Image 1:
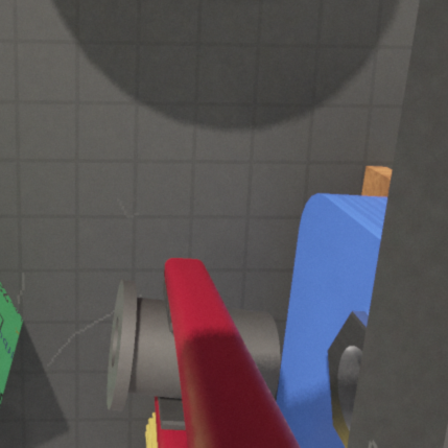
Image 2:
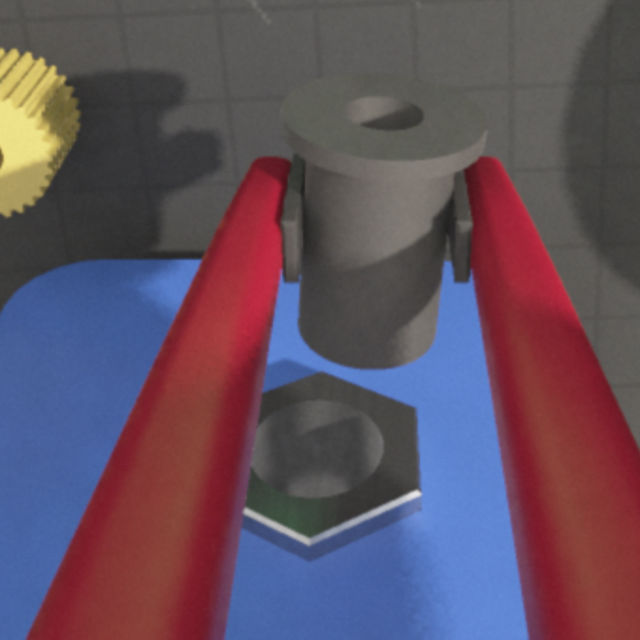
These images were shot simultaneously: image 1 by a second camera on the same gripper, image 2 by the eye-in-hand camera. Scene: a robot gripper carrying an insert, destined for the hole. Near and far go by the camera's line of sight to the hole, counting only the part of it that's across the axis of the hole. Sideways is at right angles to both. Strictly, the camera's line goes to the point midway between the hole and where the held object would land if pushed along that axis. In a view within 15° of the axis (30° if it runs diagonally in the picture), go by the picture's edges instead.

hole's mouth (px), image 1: (356, 393)
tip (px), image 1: (264, 358)
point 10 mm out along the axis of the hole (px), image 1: (297, 391)
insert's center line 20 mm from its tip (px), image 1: (142, 345)
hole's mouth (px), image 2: (316, 446)
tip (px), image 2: (367, 324)
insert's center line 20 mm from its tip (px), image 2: (381, 154)
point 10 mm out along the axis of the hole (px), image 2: (314, 373)
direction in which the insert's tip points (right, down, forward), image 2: [-0.07, 0.92, 0.39]
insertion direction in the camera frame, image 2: [0.00, 0.92, 0.39]
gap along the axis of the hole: 16.2 mm
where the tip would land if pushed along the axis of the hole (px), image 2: (367, 445)
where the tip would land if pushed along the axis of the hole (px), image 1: (361, 362)

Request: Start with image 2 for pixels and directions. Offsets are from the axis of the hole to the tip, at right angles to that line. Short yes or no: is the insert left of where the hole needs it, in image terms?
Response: No

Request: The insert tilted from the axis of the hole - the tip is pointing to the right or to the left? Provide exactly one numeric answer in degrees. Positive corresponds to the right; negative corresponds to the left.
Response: -4

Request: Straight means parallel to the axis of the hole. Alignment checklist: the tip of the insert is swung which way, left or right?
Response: left

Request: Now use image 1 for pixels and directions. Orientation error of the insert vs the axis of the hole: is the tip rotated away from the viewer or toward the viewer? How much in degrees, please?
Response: away, 2°

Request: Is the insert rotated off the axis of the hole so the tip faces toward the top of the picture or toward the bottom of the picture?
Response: down
